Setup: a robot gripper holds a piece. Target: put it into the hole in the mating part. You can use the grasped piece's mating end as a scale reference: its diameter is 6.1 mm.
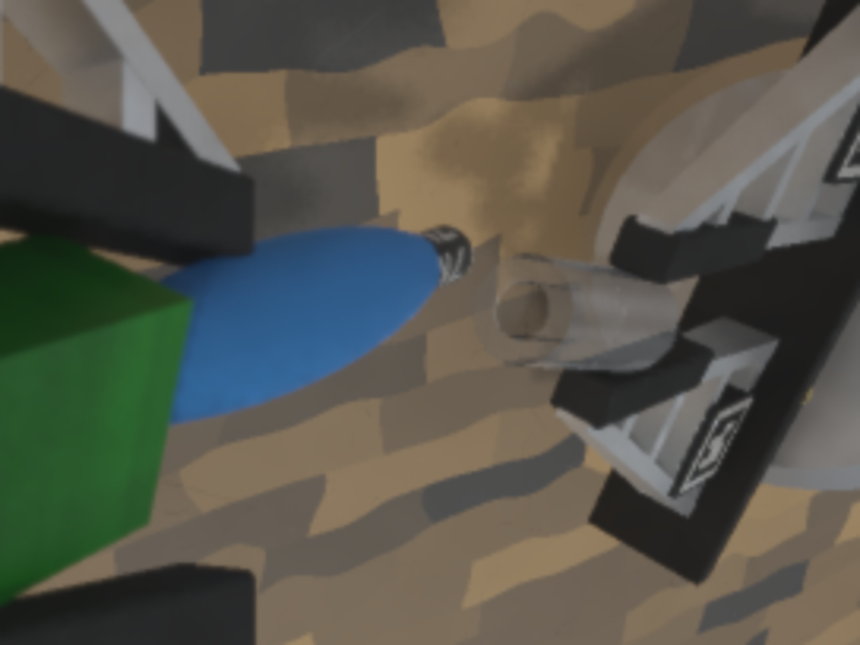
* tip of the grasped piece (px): (446, 253)
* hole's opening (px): (520, 310)
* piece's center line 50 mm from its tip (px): (131, 368)
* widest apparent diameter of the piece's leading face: 58 px
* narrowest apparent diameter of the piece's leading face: 54 px
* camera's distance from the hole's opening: 11.8 cm
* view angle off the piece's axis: 26°
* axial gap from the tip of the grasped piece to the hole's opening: 12.4 mm
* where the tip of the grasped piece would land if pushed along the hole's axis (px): (514, 264)
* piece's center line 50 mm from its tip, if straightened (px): (27, 188)
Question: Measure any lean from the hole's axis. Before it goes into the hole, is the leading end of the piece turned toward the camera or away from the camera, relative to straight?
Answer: away
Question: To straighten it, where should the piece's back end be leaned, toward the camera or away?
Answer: It should be leaned away from the camera.
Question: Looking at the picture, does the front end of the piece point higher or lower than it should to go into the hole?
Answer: higher
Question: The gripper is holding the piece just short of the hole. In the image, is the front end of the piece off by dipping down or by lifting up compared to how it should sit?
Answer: up
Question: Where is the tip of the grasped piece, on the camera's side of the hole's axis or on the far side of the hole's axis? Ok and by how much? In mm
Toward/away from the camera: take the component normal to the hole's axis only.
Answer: far side, 1.9 mm
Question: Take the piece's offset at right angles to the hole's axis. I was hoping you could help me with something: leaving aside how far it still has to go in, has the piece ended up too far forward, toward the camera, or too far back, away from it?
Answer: back
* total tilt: 19°
